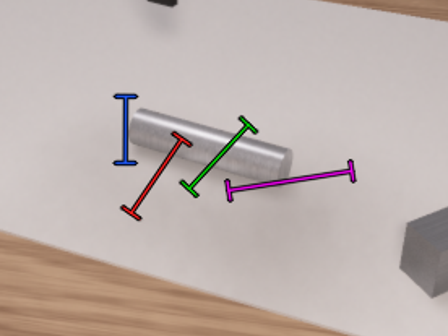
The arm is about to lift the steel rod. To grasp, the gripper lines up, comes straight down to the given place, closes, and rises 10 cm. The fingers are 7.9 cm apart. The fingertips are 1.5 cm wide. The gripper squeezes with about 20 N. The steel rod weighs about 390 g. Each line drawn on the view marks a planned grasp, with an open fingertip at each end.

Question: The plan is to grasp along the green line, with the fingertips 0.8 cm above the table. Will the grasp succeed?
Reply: Yes.
